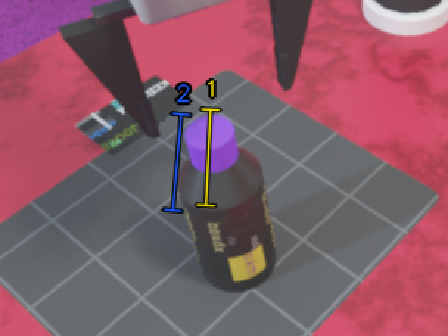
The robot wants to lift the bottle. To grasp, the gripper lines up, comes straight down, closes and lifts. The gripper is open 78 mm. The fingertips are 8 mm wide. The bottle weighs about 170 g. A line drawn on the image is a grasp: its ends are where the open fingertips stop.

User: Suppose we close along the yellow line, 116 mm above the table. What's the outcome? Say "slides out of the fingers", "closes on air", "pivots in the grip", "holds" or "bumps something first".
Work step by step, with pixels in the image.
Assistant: Open fingertips: (210, 109) and (205, 205)
Way in: clear.
The fingers overlap it by 16 mm from their tips.
Width at the pads: 27 mm
Once gripped, the pads press on it head-on.
Weight: about 170 g
Center of mass: (228, 212), 3 mm horizontally from the middle of where it's gripped
The pads can hold that.
Answer: holds
